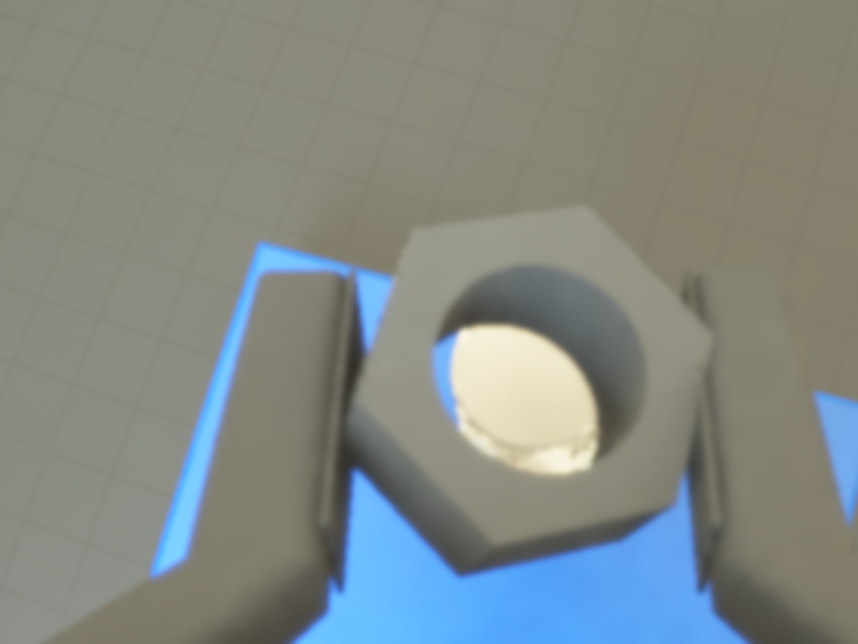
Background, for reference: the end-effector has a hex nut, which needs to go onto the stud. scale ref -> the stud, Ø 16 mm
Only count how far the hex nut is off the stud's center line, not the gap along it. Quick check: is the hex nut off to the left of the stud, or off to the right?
It's off to the left.

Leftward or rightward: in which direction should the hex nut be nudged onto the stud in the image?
Rightward

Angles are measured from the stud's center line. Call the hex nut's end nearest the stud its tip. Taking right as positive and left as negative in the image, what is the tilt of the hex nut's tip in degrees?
-14.0°

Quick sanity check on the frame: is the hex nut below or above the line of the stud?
Below

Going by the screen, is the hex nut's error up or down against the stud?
The error is down on the screen.

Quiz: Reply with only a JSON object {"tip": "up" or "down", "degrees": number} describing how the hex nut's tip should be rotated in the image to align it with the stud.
{"tip": "up", "degrees": 7.0}
